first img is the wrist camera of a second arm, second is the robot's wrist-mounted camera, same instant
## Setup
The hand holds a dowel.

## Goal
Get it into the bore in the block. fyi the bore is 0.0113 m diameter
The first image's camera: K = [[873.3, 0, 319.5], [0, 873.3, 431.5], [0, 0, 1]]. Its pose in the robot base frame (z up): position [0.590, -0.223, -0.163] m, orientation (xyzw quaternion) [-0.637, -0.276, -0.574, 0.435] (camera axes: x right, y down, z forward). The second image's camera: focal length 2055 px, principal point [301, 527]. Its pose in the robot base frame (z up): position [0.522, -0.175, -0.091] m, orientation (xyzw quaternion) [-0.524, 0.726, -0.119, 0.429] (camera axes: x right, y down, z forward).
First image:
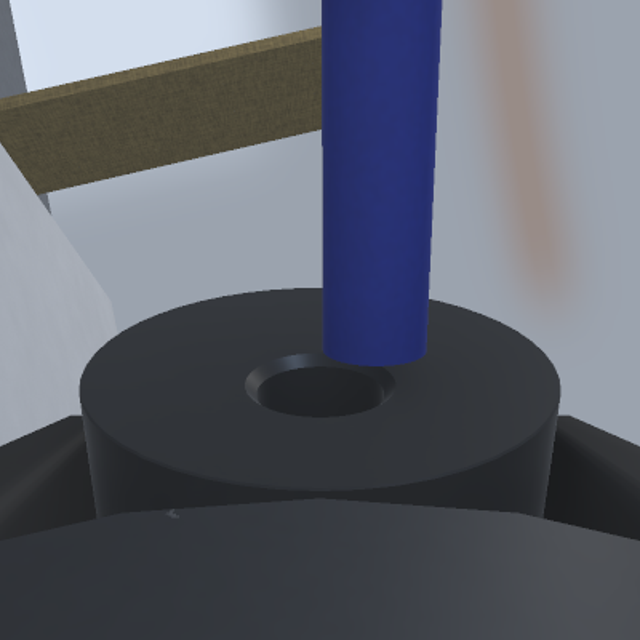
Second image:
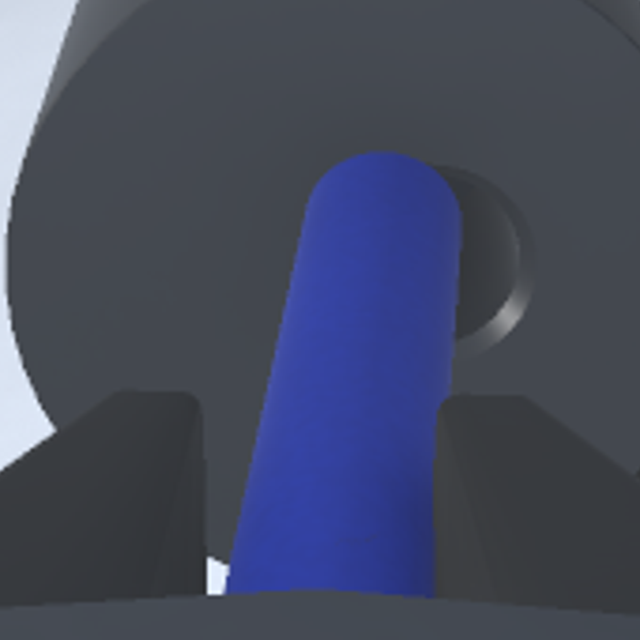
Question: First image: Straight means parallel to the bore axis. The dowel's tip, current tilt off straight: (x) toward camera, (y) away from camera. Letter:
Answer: x

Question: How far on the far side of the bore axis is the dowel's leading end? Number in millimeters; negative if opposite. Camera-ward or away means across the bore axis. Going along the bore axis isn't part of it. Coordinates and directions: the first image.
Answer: 1.2

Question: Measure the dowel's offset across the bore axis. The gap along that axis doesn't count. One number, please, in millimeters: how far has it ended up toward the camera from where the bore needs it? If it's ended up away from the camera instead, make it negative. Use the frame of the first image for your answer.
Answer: -1.2 mm

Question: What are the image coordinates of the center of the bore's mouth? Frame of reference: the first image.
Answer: [320, 382]

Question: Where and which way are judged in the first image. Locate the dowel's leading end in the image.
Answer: [374, 349]

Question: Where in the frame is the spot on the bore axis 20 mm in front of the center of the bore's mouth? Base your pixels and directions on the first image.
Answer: [320, 147]

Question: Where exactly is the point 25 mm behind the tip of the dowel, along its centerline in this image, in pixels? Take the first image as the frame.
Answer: [381, 35]

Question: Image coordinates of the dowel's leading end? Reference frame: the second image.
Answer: [383, 225]

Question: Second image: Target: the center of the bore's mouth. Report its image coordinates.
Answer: [425, 268]

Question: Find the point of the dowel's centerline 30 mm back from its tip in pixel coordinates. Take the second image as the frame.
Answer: [342, 511]

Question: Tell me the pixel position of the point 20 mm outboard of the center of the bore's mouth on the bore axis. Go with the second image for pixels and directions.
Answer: [440, 432]

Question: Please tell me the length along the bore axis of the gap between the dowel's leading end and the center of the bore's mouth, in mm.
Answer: 2.8 mm

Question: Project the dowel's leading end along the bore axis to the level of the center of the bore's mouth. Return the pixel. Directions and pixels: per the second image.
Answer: [382, 206]

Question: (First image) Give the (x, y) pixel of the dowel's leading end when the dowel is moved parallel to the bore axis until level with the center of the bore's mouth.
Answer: [373, 378]

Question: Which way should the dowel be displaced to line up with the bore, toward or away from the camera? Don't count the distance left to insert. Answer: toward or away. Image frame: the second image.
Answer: away
